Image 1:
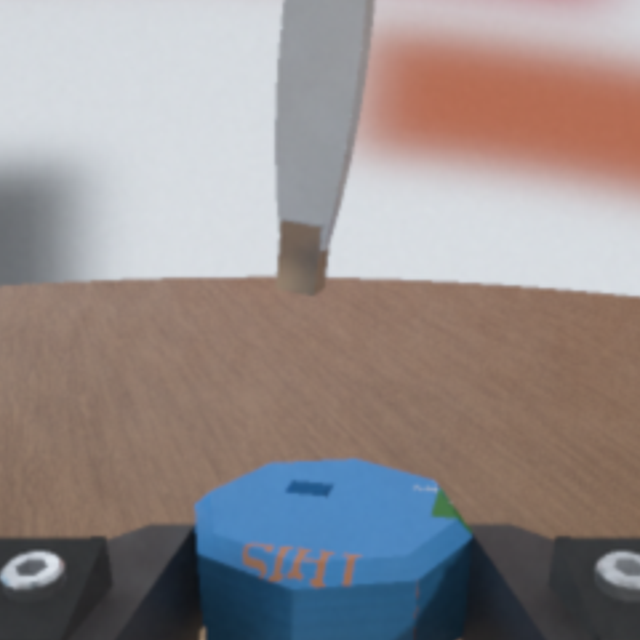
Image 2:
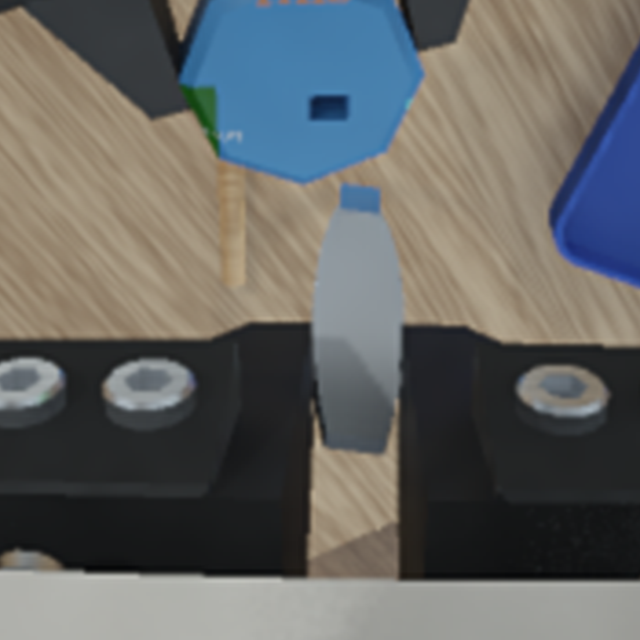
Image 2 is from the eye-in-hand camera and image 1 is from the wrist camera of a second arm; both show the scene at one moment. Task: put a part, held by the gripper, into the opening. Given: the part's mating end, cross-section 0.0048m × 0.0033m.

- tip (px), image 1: x=300, y=288
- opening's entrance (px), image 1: x=309, y=488
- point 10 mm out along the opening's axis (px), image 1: x=309, y=412
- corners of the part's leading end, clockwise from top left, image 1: x=275, y=288, x=287, y=281, x=325, y=289, x=314, y=296
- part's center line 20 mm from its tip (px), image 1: x=316, y=120
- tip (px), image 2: x=358, y=197
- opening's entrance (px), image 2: x=329, y=108
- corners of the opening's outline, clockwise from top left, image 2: x=309, y=96, x=348, y=94, x=348, y=120, x=309, y=121
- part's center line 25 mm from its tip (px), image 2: x=357, y=288
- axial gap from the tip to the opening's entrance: 25.1 mm
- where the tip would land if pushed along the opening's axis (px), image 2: x=338, y=110
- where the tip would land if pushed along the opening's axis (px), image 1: x=300, y=486
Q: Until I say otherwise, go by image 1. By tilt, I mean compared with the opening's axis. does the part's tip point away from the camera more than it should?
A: yes
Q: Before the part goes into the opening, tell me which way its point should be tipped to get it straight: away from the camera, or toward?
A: Toward
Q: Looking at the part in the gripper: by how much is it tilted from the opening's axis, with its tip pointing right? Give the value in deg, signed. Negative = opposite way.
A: -5
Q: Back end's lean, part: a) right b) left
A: a
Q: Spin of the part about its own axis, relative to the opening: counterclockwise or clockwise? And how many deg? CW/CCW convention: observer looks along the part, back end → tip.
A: Can't tell exactly from this view: probably between 23 deg clockwise and 6 deg counterclockwise. A closer look or another angle would help.
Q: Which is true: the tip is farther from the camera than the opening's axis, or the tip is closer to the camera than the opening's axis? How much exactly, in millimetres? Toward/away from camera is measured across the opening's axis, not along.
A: 0.7 mm farther
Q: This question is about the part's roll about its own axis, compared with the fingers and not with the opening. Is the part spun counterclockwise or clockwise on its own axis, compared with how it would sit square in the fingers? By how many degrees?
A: Can't tell exactly from this view: probably between 23 deg clockwise and 6 deg counterclockwise. I'd look again from closer, or from another side.
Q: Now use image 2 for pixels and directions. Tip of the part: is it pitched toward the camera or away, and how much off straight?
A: Away, 9°
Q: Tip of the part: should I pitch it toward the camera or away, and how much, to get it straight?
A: Toward, 9°
